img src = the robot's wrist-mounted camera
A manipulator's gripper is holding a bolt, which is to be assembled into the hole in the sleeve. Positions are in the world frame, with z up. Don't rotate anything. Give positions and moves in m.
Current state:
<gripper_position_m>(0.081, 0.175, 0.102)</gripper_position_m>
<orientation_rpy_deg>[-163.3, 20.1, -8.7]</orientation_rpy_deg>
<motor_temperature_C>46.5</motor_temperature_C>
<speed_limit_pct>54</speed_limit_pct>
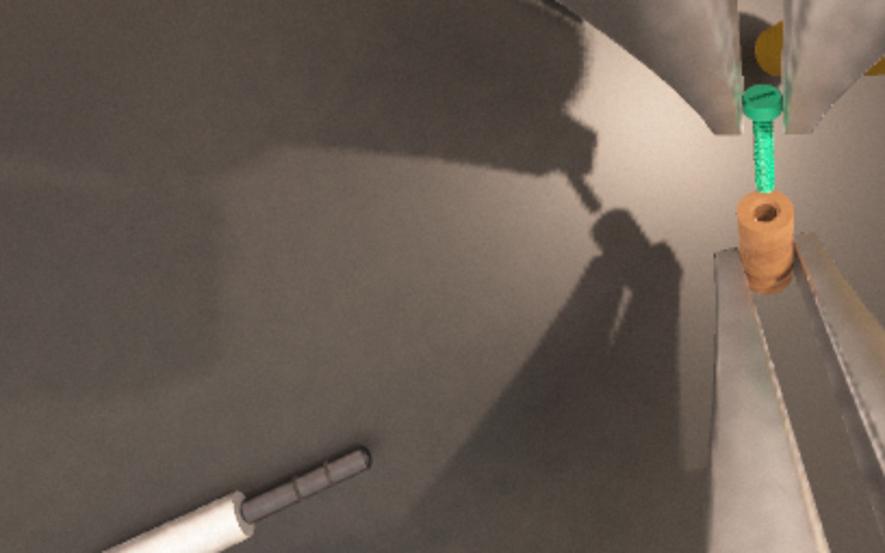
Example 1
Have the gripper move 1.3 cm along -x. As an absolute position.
(0.068, 0.175, 0.102)
